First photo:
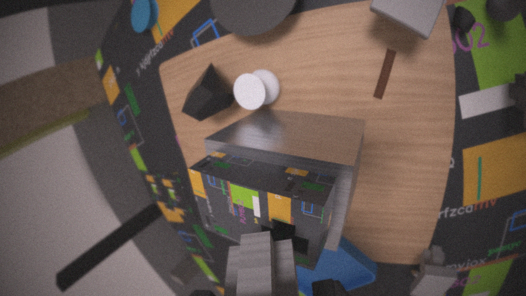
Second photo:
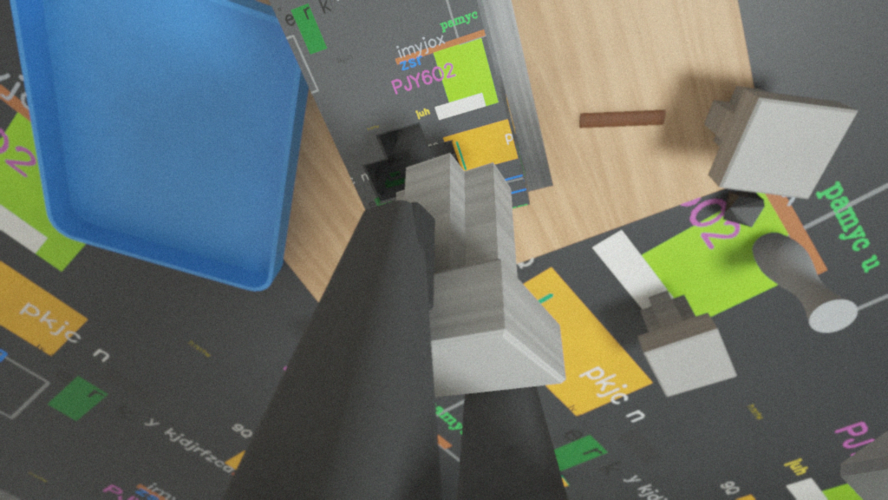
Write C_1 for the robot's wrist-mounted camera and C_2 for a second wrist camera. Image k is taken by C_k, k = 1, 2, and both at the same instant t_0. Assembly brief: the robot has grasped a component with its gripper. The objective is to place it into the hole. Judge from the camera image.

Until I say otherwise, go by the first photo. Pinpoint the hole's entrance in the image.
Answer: (283, 240)

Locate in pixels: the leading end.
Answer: (262, 250)

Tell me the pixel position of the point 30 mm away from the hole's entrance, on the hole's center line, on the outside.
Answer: (255, 282)

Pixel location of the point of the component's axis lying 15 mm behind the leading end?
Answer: (262, 280)

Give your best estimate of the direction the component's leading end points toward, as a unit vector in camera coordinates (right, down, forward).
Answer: [0.00, -0.49, 0.87]

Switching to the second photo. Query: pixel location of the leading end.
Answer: (453, 190)

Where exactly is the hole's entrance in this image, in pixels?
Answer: (414, 173)

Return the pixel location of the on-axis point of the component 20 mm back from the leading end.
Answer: (453, 259)

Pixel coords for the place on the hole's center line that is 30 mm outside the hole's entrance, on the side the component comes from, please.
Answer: (397, 222)

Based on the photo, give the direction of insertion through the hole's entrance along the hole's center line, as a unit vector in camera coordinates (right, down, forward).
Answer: [0.08, -0.53, 0.84]

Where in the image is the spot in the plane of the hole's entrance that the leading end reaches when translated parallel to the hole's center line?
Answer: (458, 159)

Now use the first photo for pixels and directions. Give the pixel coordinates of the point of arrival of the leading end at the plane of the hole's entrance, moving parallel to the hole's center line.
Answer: (282, 222)

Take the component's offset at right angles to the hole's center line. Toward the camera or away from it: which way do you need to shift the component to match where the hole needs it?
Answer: Away

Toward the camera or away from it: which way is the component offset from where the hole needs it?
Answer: Toward

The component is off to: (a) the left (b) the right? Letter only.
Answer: a

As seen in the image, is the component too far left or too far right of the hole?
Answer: Too far left

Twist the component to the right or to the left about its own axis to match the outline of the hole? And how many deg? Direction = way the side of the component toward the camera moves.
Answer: 7.9 degrees right
